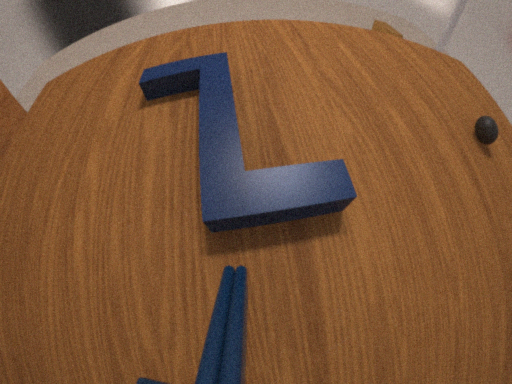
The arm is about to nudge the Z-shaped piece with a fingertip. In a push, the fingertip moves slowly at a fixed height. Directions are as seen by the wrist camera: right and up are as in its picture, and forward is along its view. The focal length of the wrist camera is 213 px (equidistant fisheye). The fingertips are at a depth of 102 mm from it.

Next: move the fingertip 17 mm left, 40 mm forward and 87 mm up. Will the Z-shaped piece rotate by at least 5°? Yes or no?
No

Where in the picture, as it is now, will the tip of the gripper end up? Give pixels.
(216, 133)

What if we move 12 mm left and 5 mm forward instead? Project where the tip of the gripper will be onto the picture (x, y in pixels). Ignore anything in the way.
(215, 279)

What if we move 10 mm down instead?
(236, 300)
